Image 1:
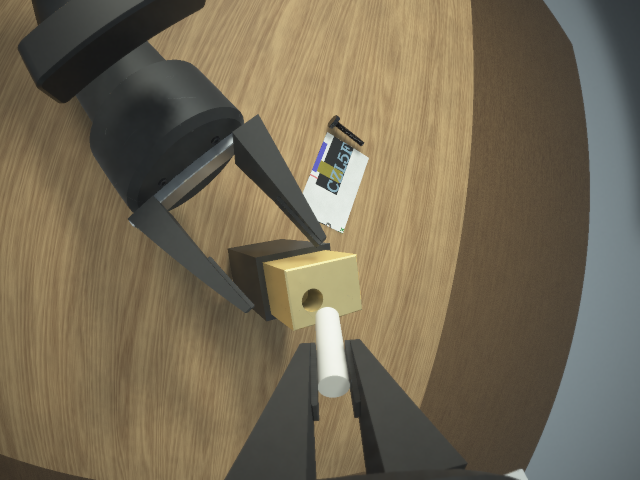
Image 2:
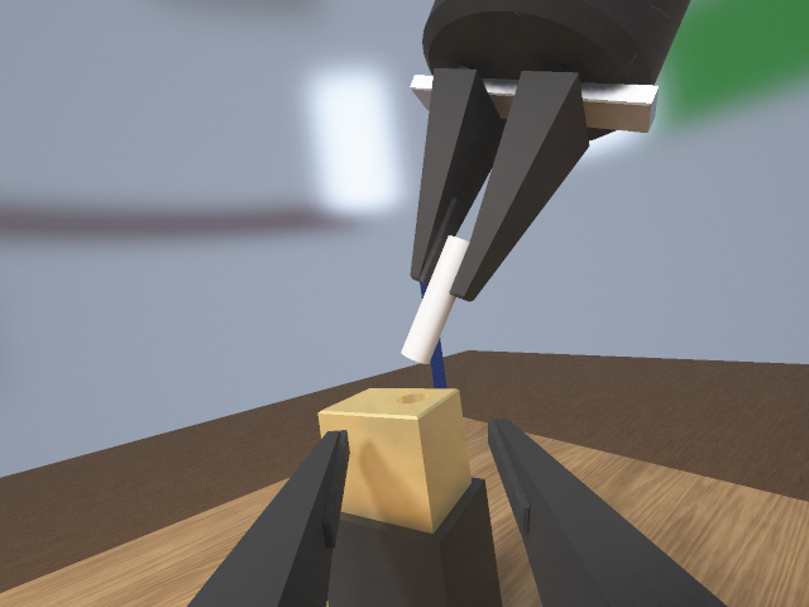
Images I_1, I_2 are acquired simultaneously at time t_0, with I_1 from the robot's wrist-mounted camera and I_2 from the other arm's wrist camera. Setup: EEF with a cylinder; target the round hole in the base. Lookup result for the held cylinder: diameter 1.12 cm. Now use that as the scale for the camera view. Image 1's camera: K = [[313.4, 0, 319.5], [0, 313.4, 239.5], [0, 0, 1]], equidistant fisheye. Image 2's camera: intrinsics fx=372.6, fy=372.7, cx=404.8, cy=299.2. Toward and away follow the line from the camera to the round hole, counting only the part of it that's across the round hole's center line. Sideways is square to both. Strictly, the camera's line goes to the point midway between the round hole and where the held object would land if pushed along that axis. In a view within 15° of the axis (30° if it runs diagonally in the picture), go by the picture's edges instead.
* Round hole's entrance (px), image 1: (312, 300)
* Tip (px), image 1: (327, 317)
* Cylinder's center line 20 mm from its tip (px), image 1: (329, 342)
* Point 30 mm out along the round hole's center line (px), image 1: (344, 314)
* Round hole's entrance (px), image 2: (412, 398)
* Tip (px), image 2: (415, 357)
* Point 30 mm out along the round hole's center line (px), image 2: (401, 316)
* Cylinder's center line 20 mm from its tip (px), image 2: (435, 308)
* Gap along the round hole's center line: 13.6 mm
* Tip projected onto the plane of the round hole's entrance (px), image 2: (420, 393)
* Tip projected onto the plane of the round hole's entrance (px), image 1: (314, 310)
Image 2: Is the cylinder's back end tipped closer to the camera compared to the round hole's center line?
Yes
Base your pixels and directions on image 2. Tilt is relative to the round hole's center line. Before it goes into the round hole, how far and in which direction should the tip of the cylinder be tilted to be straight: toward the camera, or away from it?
4° toward the camera
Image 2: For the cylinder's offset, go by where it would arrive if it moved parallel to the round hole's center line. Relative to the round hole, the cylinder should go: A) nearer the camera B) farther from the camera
A
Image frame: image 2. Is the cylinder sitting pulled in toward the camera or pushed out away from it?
Pushed out away from the camera, 4.8 mm.
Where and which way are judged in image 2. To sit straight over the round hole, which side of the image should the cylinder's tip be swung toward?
Right
